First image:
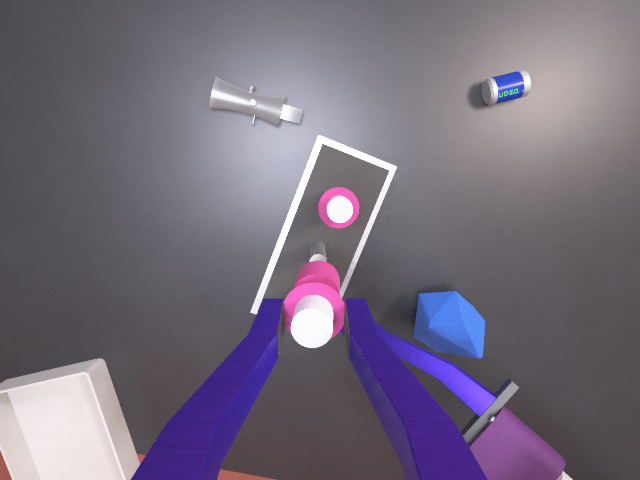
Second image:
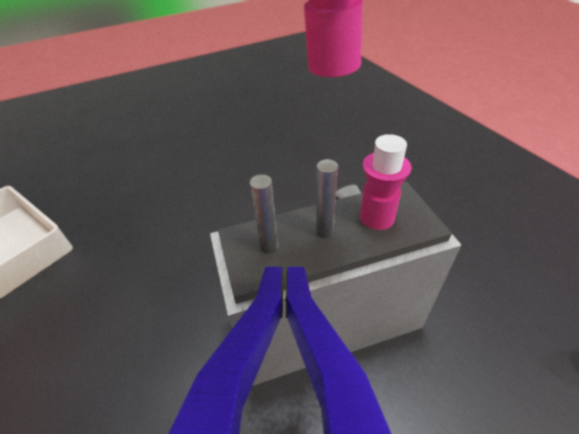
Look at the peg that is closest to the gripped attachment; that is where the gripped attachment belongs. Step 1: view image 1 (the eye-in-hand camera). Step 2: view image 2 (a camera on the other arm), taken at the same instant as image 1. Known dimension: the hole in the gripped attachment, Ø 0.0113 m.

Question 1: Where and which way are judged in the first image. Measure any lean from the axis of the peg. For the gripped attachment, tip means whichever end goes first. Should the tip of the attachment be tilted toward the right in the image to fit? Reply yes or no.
no

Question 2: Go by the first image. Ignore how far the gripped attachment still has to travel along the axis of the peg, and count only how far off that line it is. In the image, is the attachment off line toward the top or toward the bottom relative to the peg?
Toward the top

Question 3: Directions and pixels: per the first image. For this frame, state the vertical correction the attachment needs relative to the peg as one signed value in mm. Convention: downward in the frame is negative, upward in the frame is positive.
-2 mm

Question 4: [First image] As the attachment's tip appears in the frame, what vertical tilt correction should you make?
Tip tilted down
